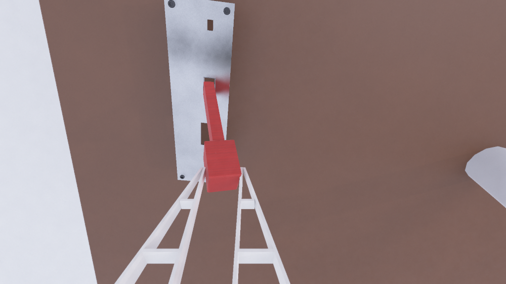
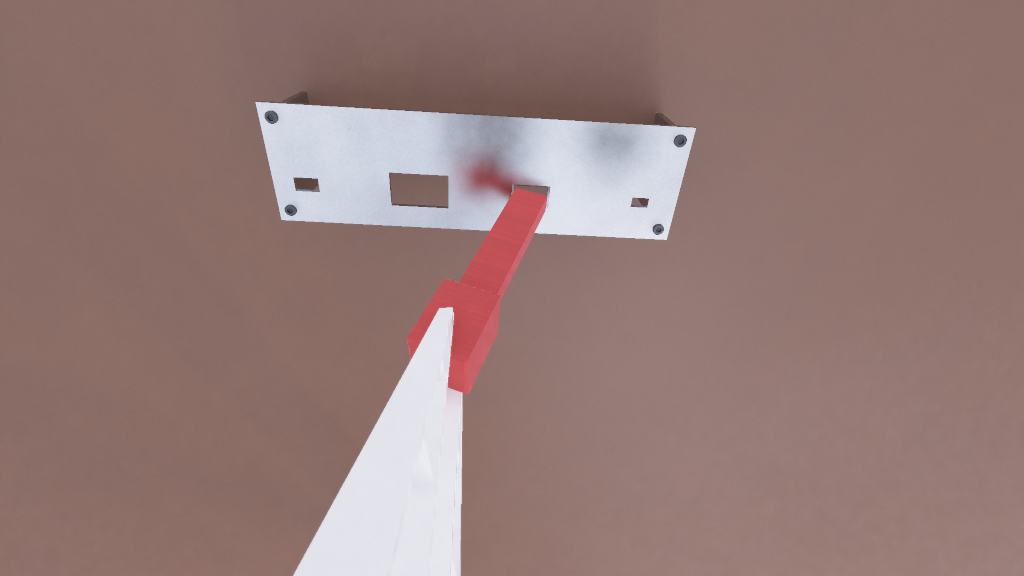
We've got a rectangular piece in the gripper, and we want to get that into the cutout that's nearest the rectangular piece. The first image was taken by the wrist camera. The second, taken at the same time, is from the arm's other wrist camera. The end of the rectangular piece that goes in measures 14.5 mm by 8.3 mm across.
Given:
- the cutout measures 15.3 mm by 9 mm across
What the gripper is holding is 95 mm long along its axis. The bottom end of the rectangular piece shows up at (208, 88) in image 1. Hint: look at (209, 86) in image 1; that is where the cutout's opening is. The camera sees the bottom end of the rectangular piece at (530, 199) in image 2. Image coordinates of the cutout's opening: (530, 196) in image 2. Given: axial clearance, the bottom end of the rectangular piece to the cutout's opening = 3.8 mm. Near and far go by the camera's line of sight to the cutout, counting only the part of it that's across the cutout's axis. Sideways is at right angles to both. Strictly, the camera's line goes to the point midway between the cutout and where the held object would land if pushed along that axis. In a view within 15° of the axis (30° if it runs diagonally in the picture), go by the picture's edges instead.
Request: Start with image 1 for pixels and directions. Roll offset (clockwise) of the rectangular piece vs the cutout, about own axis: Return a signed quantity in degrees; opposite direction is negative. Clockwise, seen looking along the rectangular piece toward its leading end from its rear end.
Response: +3
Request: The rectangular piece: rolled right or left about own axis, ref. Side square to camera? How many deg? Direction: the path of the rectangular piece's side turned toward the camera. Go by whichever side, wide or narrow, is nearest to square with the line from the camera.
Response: right, 10 degrees
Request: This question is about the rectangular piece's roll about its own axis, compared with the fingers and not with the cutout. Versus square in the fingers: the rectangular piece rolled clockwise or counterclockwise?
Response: clockwise
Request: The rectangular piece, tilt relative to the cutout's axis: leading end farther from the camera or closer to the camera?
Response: closer
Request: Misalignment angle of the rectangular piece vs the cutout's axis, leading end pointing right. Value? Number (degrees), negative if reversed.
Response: -21
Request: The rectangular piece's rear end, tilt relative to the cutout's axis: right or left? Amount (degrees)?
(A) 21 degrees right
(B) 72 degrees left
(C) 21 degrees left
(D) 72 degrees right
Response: A
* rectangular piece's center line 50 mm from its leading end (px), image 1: (215, 131)
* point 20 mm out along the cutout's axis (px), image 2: (532, 214)
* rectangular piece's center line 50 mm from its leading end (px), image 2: (489, 274)
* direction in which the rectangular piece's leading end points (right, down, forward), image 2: [0.34, -0.69, 0.64]
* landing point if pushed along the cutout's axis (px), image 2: (530, 196)
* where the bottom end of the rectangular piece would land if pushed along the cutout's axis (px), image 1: (208, 86)
